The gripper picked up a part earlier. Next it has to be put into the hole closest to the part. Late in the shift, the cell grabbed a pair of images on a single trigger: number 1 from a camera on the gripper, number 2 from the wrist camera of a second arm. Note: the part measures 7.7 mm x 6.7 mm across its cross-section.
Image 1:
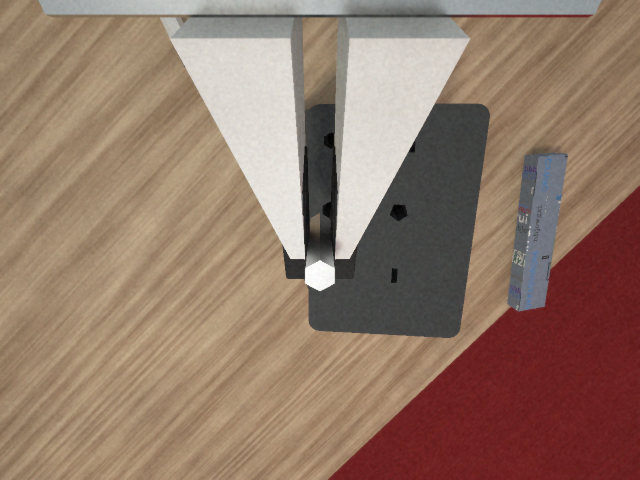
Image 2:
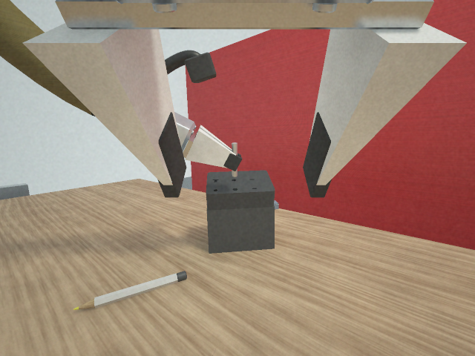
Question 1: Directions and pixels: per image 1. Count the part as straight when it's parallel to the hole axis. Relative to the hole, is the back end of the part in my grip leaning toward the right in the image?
Yes
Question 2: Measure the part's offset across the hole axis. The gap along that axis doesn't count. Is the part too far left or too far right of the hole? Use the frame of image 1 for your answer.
left
